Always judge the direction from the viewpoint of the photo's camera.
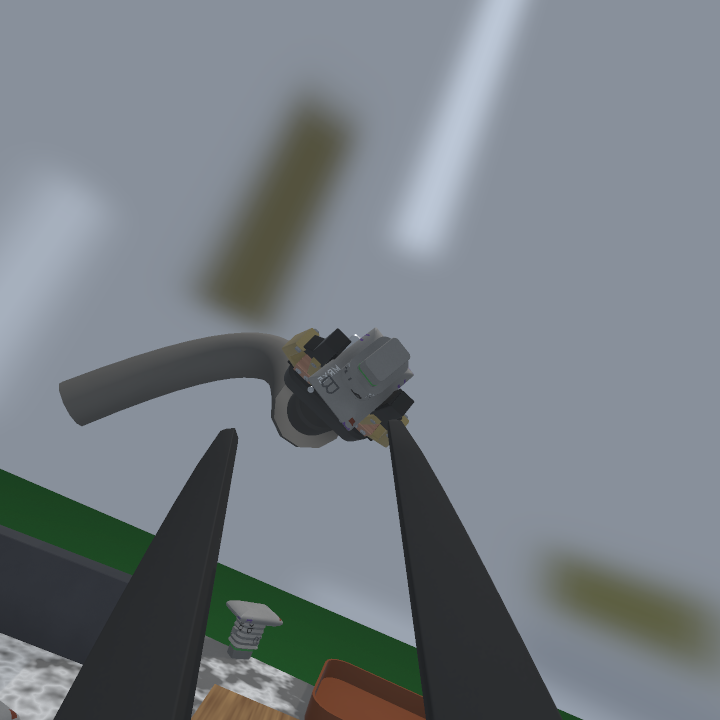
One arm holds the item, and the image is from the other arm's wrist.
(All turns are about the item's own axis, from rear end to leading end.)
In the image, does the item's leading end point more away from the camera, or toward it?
Toward

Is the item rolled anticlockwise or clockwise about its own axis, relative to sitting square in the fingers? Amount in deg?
Clockwise, 9°

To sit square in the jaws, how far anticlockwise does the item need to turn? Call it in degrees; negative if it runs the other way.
9
